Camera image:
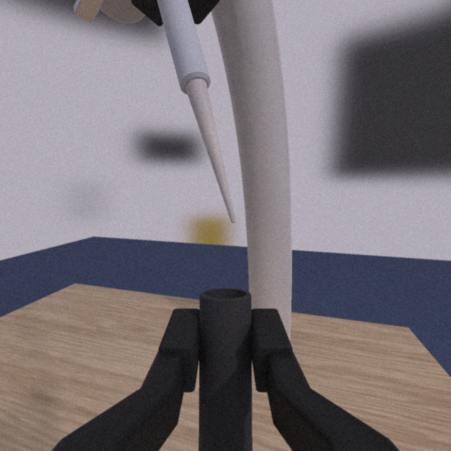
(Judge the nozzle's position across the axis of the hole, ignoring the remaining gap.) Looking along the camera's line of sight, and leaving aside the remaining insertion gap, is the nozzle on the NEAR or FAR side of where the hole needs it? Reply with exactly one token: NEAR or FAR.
FAR
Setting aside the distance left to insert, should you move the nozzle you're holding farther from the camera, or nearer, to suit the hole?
Nearer
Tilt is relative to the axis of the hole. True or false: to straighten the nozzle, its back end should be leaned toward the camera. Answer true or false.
true
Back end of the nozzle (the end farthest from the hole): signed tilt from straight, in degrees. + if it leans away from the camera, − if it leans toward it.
4°
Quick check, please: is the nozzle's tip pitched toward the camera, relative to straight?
Yes
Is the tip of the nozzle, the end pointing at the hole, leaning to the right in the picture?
Yes
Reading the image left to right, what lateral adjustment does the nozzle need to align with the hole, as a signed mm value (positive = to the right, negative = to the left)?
-3 mm
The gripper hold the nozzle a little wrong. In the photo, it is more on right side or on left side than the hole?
Right side
